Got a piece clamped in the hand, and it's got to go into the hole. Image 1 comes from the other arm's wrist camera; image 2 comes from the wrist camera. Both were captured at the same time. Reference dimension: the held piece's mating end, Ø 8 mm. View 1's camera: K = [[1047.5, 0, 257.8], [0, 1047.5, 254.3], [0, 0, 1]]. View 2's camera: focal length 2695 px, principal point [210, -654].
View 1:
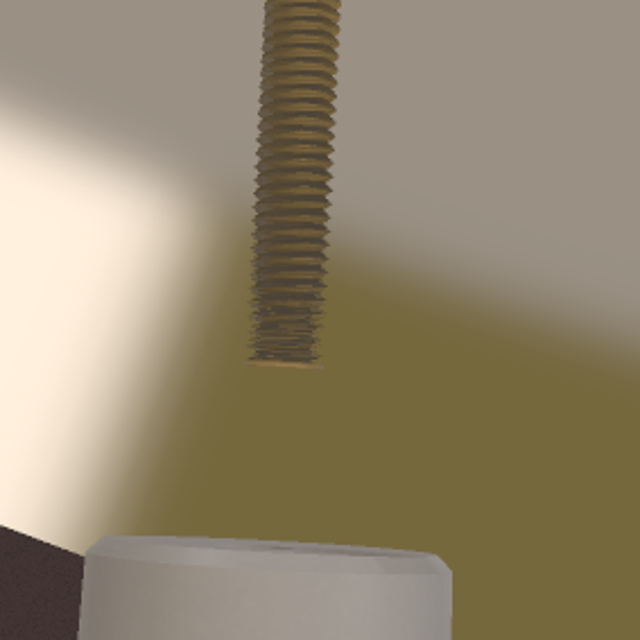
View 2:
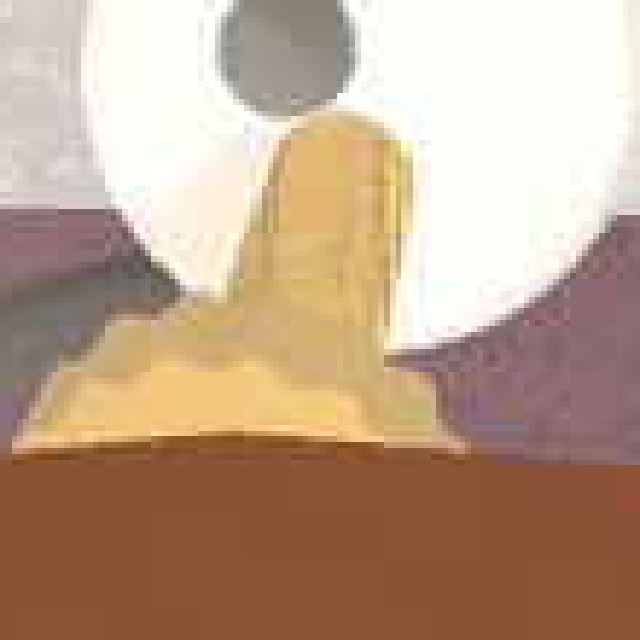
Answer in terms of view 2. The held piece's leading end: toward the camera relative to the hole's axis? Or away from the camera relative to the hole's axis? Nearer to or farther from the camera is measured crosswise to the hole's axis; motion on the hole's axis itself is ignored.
Away
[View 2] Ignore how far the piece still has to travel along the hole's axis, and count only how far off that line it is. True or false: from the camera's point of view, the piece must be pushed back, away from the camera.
False
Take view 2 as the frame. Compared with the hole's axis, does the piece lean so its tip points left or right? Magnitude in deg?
Right, 7.8°
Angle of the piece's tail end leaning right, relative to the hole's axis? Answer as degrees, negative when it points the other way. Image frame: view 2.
-7.8
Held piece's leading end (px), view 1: [283, 368]
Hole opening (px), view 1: [249, 546]
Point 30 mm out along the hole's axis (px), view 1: [265, 229]
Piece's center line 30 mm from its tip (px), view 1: [299, 68]
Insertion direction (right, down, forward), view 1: [-0.05, 0.97, -0.23]
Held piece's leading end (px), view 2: [342, 180]
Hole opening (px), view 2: [287, 48]
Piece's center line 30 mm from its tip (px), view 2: [277, 414]
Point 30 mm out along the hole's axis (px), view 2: [300, 221]
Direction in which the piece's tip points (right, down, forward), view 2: [0.14, -0.03, 0.99]
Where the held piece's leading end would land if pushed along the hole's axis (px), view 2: [330, 88]
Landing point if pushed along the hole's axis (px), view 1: [275, 546]
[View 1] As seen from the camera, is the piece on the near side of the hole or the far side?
far
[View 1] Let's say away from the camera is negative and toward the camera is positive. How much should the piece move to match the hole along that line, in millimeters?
+2.6 mm
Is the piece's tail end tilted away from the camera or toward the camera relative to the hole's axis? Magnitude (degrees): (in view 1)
Toward, 7.8°
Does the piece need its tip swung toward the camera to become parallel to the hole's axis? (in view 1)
Yes
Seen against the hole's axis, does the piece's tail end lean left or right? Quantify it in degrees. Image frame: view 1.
Right, 0.3°
